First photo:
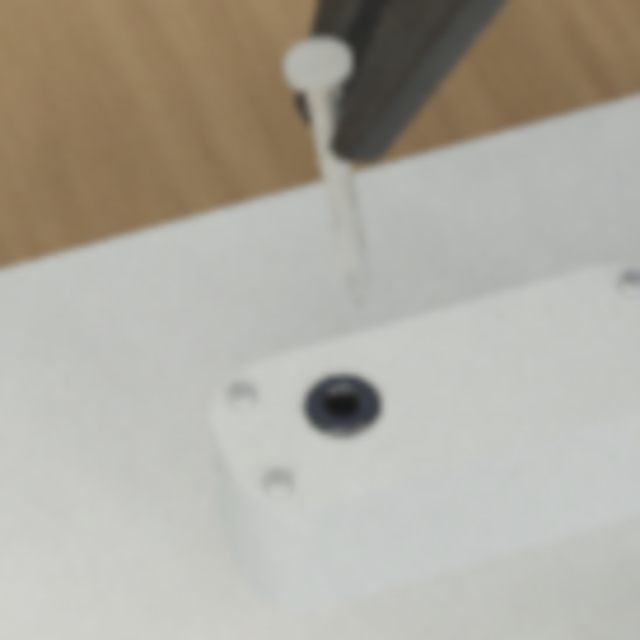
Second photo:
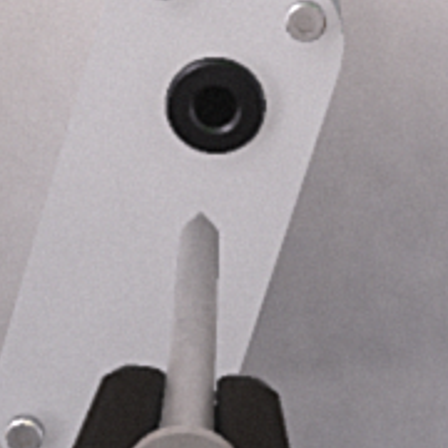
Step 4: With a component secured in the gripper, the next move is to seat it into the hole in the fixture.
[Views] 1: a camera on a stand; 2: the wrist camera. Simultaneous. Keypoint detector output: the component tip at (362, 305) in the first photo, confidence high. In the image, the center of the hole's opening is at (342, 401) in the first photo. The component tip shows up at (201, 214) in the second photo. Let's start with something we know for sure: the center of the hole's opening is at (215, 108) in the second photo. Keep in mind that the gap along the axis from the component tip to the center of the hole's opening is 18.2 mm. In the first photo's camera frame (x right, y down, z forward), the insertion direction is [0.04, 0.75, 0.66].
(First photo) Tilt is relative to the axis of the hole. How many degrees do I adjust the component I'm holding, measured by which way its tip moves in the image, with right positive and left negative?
-5°

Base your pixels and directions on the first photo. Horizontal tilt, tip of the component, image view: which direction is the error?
Right

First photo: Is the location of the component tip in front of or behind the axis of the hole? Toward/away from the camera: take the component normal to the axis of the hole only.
behind

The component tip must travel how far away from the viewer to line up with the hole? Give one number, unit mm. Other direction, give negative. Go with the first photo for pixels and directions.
-2

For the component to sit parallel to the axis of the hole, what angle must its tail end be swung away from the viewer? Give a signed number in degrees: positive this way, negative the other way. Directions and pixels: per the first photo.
1
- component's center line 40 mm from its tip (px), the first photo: (325, 107)
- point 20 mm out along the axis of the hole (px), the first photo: (337, 306)
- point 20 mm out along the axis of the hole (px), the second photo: (205, 188)
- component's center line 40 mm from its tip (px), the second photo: (187, 426)
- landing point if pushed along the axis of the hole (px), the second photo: (210, 139)
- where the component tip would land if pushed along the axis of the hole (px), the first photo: (366, 391)
